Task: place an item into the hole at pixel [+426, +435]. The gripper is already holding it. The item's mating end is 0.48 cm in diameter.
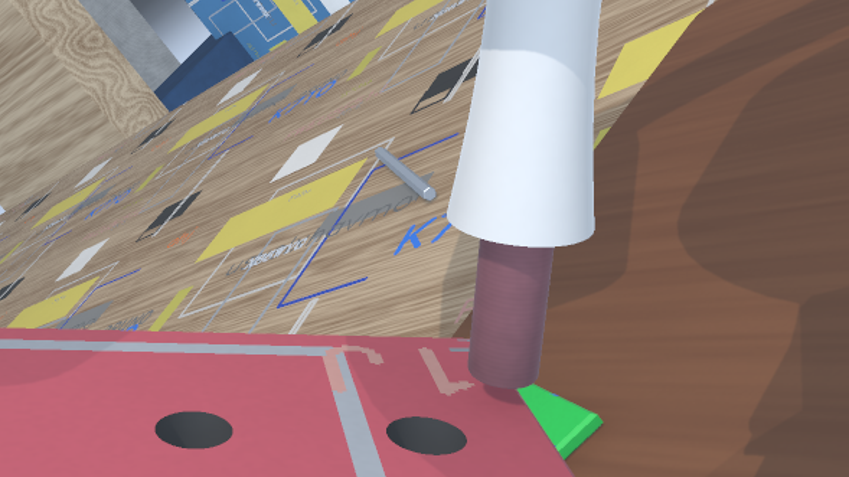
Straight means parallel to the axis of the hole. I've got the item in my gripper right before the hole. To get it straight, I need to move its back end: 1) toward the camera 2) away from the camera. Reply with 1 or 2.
2
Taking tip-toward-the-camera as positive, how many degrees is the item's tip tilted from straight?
-4 degrees
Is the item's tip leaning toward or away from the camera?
It's leaning away from the camera.
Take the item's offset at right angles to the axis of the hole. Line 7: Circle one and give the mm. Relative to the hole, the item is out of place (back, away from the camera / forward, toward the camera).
Back, away from the camera, 7.2 mm
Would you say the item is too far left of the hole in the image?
No
